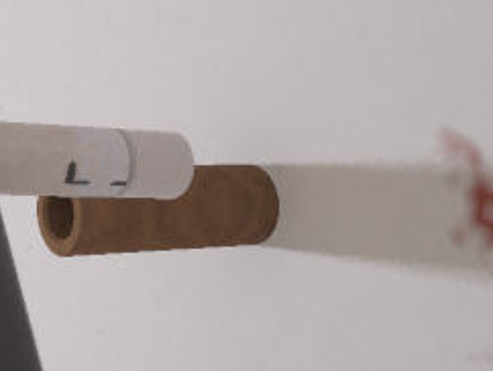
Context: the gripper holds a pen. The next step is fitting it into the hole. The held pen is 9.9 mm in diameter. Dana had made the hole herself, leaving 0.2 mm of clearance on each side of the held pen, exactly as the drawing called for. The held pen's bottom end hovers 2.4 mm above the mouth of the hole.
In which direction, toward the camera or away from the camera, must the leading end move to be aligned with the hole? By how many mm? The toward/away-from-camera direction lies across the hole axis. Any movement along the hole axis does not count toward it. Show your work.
Leading end at [176, 165], hole at [57, 212]
Gap along the axis ≈ 2.4 mm
Pushed straight in, it lands at [189, 164]
Its miss has a component of 131.8 px toward the camera
Scale that way ≈ 3.37 px/mm
Offset = 131.8 / 3.37 = 39.1 mm
Final answer: away, 39.1 mm
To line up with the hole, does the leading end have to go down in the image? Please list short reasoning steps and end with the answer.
Leading end at [176, 165], hole at [57, 212]
Gap along the axis ≈ 2.4 mm
Pushed straight in, it lands at [189, 164]
Its miss has a component of 42.5 px up in the image
Scale that way ≈ 5.91 px/mm
Offset = 42.5 / 5.91 = 7.2 mm
Final answer: yes
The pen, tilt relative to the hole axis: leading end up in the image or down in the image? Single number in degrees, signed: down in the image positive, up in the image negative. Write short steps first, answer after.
Leading end at [176, 165]
20 mm back along its center line: [62, 160]
If it were straight, that would be at [59, 167]
The difference has a component of 6.4 px up in the image
At about 7.14 px/mm, that's 6.4 / 7.14 = 0.9 mm
Its back end leans asin(0.9 / 20) = 3° that way, so its leading end points down in the image
Final answer: 3
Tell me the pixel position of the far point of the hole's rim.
[44, 211]
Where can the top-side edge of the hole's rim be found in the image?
[56, 184]
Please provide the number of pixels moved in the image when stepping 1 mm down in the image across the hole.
5.3
